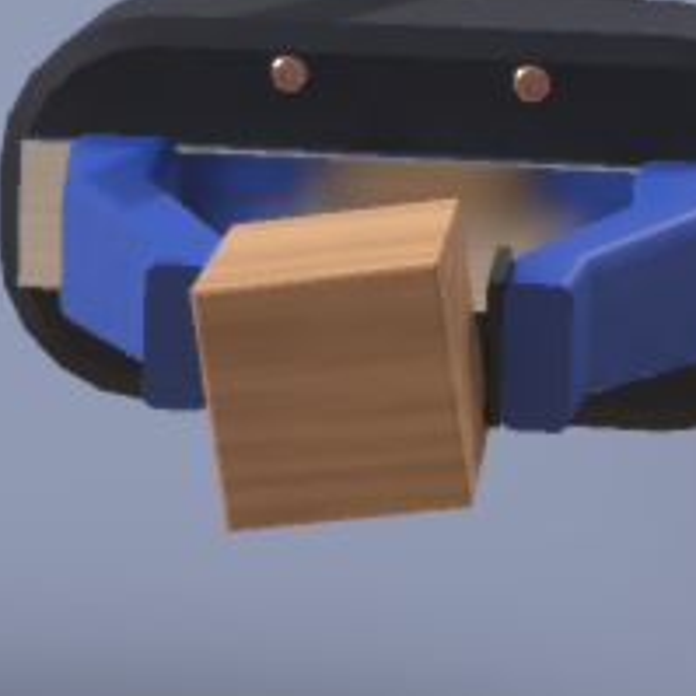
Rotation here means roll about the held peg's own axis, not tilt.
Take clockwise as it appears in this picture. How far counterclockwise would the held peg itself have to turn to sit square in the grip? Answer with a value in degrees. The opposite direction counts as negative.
-10

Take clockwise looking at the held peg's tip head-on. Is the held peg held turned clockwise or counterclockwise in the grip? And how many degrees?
Counterclockwise, 10°

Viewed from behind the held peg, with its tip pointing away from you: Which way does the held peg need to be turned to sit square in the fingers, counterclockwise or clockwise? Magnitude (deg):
Counterclockwise, 10°

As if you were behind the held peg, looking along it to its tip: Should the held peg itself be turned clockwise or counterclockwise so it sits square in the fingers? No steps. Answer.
Counterclockwise
